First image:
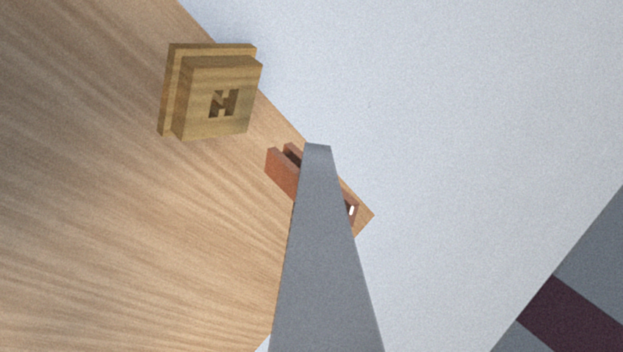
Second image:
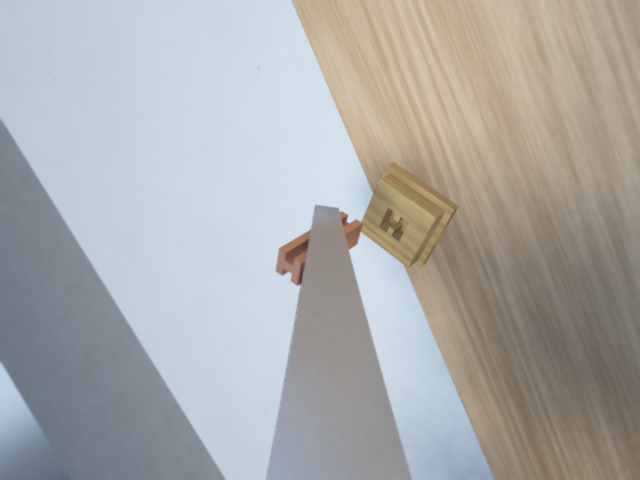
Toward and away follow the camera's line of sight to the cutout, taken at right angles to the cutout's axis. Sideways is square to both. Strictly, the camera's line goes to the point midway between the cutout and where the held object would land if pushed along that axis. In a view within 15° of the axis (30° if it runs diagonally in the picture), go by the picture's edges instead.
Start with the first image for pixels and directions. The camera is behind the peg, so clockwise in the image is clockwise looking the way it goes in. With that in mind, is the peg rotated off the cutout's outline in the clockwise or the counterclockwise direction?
It's rotated off in the counterclockwise direction.

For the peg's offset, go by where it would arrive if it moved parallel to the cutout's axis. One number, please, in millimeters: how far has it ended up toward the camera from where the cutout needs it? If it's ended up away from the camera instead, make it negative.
-7 mm

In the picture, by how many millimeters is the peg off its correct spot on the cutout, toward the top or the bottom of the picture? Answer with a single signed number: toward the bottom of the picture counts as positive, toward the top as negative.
+1 mm
